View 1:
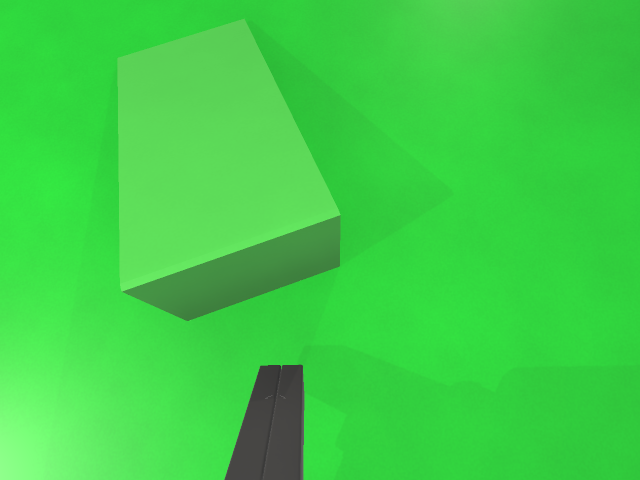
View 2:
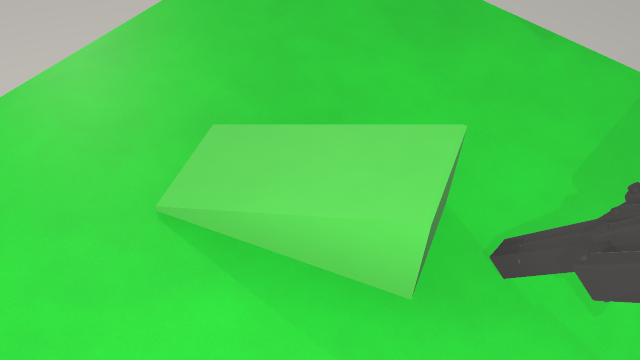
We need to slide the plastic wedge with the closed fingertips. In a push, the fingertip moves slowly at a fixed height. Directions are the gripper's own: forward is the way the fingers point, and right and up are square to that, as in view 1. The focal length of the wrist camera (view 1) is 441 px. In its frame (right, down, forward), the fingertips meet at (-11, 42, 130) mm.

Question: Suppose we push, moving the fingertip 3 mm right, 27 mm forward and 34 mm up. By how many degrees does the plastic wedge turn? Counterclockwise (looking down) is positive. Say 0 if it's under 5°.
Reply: 9
